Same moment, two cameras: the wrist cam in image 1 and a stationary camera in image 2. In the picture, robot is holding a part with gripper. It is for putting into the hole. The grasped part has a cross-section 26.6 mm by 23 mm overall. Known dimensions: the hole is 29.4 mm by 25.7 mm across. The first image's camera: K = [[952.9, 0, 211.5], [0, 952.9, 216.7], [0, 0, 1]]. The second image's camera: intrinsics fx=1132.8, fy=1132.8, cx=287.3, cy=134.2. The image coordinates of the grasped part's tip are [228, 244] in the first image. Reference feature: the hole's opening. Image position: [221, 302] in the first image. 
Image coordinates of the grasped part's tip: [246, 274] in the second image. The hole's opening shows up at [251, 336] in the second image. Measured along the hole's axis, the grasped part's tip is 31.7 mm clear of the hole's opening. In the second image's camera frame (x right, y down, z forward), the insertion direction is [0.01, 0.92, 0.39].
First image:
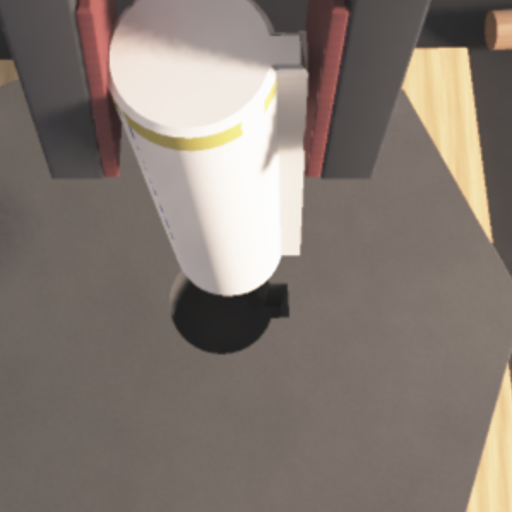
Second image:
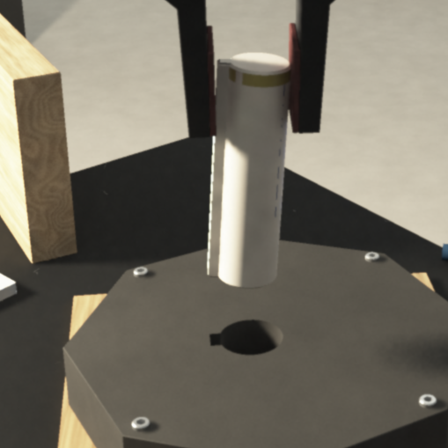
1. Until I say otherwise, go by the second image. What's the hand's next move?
Tilt the part's back end 4 deg left, pivoting on its tip. Move the part 1.0 mm right and 5.2 mm away from the camera. Then slide it straight in.
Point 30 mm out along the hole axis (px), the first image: [222, 269]
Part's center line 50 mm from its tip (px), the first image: [211, 158]
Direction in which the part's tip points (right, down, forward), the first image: [0.07, 0.31, 0.95]
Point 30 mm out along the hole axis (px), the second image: [249, 271]
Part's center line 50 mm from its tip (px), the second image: [254, 156]
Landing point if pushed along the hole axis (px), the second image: [248, 344]
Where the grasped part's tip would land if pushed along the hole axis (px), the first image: [226, 282]
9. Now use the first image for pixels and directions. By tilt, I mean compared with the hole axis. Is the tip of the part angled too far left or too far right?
Too far right
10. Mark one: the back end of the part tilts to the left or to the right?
left
